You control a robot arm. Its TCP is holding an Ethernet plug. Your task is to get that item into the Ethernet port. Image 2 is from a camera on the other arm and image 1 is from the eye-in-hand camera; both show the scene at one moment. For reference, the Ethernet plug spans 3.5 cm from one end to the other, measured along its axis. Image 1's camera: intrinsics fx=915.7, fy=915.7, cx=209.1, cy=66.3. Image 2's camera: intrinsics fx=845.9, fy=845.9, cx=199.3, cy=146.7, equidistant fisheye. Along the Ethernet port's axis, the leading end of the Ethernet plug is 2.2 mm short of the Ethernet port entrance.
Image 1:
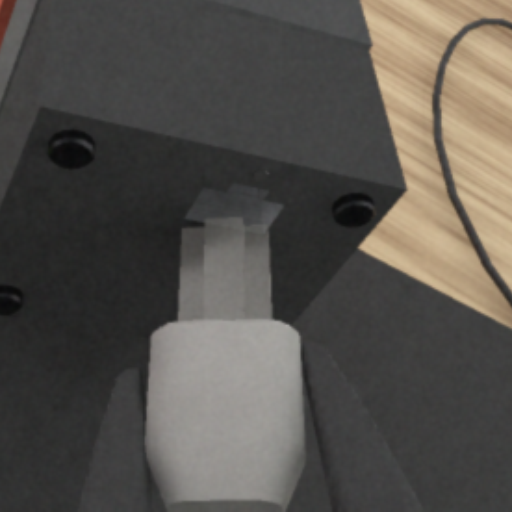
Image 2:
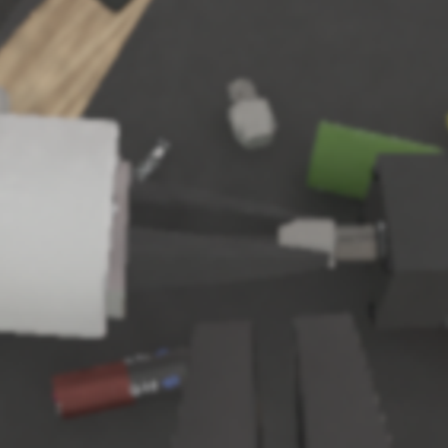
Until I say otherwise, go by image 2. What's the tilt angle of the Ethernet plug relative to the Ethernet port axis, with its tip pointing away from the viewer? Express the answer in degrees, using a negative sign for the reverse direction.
-6
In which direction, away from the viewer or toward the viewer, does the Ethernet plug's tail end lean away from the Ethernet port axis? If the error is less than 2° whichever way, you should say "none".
Away
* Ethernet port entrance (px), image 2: x=381, y=237
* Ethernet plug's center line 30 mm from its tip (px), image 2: x=293, y=244
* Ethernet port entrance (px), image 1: x=234, y=211
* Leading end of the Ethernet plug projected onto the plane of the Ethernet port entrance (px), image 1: x=225, y=225
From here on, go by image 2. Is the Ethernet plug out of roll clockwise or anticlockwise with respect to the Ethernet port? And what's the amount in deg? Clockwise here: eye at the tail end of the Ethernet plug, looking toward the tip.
Anticlockwise, 27°
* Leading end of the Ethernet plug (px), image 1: x=226, y=238
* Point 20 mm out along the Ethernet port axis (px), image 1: x=247, y=344
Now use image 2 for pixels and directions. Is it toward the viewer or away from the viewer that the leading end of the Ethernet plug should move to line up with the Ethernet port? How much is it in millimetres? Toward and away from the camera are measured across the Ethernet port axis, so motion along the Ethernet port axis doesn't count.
Toward, 2.7 mm
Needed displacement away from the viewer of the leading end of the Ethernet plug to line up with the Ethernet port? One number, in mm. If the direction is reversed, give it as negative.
-2.7
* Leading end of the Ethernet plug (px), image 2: x=374, y=242
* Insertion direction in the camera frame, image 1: [-0.06, -0.69, 0.72]
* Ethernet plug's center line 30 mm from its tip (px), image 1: x=225, y=464
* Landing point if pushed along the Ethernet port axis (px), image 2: x=380, y=242
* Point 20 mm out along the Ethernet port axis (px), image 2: x=328, y=238
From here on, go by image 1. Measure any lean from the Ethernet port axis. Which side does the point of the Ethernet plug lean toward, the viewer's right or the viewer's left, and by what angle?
The viewer's right, 5°
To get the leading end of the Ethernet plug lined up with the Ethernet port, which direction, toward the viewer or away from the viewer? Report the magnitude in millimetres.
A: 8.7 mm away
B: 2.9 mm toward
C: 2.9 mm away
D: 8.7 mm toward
B
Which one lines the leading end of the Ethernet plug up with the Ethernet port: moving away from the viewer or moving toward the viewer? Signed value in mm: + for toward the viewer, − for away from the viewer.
+2.9
